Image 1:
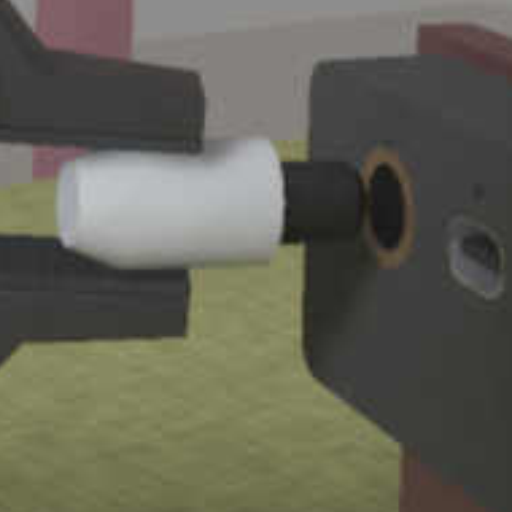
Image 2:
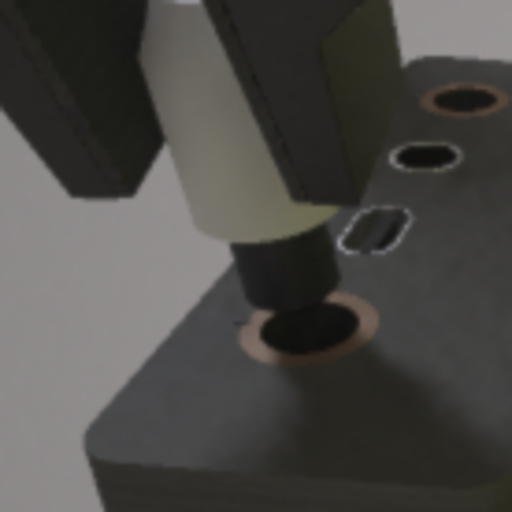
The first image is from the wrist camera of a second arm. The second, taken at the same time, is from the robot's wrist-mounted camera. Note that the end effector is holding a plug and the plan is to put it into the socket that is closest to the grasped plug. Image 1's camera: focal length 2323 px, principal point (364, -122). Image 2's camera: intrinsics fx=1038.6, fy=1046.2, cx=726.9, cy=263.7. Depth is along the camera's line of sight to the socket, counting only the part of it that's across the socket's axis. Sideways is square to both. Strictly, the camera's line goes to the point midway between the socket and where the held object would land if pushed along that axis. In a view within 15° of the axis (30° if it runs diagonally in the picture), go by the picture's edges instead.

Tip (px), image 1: (355, 201)
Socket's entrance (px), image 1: (386, 206)
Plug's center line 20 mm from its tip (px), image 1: (220, 202)
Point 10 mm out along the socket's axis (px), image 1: (322, 212)
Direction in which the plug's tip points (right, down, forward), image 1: [0.93, 0.05, 0.37]
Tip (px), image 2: (296, 295)
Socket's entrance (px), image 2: (310, 327)
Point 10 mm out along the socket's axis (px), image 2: (299, 262)
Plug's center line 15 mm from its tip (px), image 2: (268, 196)
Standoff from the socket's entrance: 4.9 mm
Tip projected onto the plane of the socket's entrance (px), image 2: (301, 327)
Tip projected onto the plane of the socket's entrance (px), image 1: (386, 199)
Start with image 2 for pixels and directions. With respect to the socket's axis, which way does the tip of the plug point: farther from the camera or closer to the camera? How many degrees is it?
2 deg farther
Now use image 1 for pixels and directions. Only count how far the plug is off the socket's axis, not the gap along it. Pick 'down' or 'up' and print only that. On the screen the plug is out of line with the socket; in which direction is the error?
up
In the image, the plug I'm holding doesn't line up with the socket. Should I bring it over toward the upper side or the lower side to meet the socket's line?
lower
